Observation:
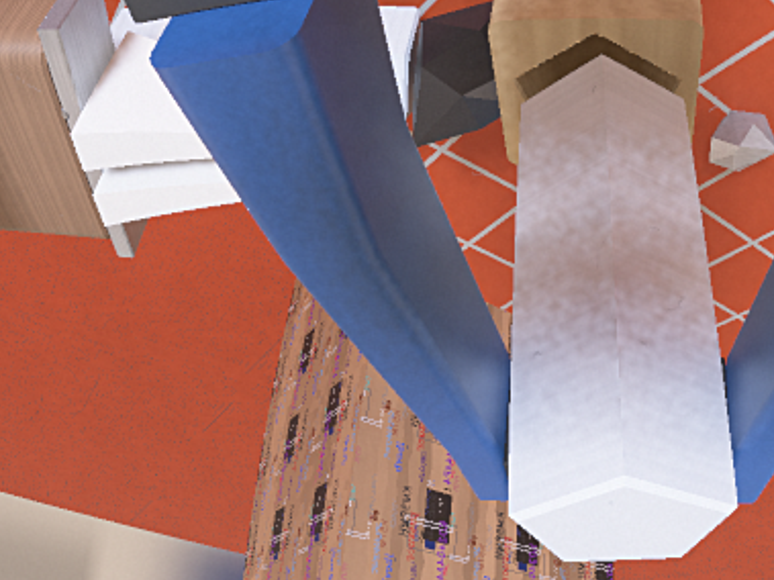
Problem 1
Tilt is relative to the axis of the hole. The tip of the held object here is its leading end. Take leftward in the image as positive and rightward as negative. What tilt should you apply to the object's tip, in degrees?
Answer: -3°

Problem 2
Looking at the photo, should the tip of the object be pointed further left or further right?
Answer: It should be pointed further right.

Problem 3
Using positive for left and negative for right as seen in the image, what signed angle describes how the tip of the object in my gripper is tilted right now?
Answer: 3°

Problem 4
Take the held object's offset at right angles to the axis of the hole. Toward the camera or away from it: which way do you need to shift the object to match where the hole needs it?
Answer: Toward

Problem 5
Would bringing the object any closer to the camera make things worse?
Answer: No

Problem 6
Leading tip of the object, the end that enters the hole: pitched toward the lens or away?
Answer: Away

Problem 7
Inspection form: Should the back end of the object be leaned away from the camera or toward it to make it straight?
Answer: The back end should be leaned 5° away from the camera.

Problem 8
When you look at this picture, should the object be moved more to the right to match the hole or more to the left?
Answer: left

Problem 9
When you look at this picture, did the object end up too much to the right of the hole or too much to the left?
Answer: right

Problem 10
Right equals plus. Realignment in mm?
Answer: -1.5 mm
